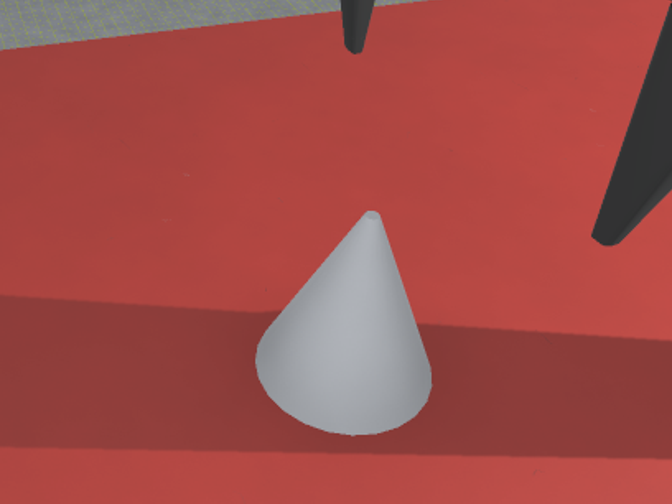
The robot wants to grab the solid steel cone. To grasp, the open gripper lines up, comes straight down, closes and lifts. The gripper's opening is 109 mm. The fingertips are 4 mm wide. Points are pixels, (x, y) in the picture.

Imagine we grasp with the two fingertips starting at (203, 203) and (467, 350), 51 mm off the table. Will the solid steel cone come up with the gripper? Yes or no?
No
